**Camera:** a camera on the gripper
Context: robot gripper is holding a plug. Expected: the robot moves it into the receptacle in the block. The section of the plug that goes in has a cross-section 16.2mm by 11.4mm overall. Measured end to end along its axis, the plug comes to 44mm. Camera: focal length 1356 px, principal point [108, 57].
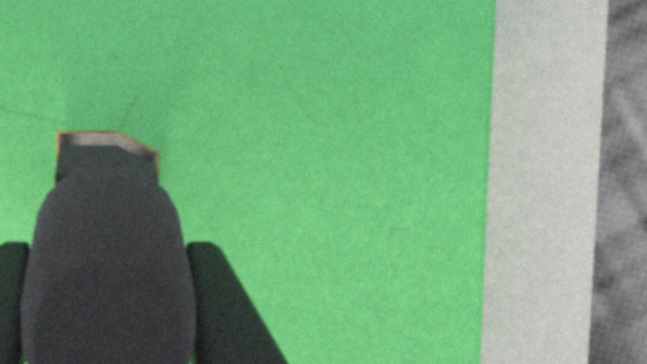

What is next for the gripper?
It's lined up and straight, so guide it straight in.
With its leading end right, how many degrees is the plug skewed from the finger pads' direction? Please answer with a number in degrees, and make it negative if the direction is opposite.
0
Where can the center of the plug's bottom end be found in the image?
[107, 211]
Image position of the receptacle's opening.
[107, 199]
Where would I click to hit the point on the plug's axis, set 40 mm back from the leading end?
[108, 330]
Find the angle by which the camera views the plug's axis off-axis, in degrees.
15°
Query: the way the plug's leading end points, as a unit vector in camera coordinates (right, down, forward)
[0.00, -0.15, 0.99]
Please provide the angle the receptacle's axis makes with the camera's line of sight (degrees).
15°
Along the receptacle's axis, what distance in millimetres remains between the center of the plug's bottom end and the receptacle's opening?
Hard to tell from nearly end-on: roughly 0 to 13 mm. A side view would help.
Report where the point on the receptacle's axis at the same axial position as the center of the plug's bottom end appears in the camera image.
[107, 213]
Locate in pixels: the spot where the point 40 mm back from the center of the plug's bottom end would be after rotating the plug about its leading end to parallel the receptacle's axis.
[107, 329]
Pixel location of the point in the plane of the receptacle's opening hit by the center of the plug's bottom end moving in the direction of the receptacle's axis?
[107, 197]
